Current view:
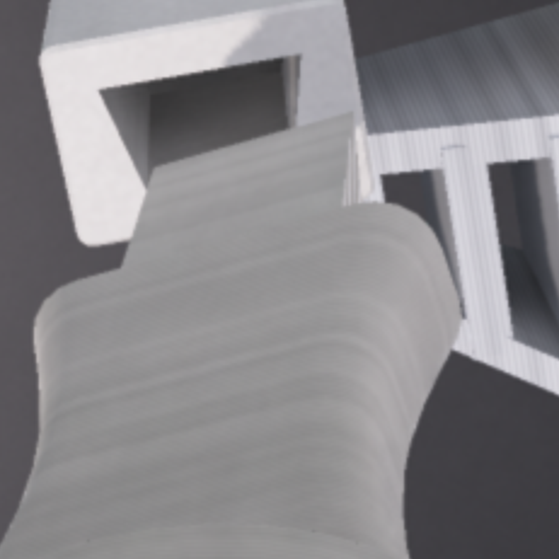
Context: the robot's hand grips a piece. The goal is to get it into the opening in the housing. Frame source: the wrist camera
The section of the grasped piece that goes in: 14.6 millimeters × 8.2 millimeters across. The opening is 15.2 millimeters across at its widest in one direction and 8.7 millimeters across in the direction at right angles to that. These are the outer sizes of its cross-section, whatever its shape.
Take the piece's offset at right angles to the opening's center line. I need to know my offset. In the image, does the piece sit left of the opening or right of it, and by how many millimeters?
Right of it, 4.2 mm
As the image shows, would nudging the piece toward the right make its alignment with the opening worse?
Yes
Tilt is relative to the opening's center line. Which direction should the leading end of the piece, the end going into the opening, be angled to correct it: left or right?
left
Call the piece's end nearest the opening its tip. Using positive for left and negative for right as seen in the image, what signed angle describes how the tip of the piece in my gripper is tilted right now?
-7°
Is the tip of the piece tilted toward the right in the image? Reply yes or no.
yes
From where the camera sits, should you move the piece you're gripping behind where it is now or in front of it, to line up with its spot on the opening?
In front
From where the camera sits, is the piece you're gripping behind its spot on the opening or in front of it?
Behind
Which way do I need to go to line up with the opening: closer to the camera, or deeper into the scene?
Closer to the camera.
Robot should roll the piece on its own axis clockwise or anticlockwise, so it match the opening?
clockwise
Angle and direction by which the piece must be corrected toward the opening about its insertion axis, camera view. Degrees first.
9° clockwise
